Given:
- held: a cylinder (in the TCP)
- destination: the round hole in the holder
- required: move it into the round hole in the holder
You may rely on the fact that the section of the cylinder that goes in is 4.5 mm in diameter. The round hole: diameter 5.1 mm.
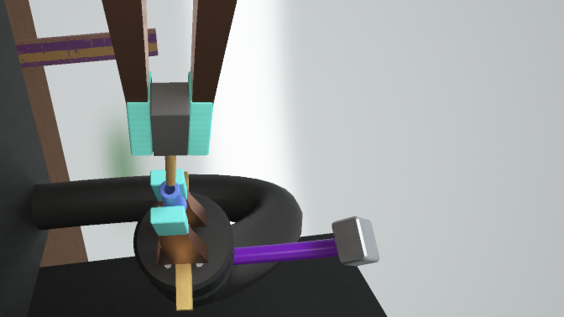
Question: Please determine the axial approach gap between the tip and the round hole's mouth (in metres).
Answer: 0.0027 m
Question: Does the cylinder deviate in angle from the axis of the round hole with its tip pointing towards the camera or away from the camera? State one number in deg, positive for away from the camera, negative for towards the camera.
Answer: -2
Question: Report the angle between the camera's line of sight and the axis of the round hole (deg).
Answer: 19°
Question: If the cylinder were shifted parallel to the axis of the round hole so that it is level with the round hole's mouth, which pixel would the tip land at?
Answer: [171, 183]
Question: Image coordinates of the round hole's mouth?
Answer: [169, 189]
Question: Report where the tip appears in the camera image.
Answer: [171, 181]
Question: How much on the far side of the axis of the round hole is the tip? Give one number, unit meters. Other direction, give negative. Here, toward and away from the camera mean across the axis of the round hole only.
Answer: +0.0021
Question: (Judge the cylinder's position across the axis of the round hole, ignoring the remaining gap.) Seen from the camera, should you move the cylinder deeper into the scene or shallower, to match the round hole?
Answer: Shallower
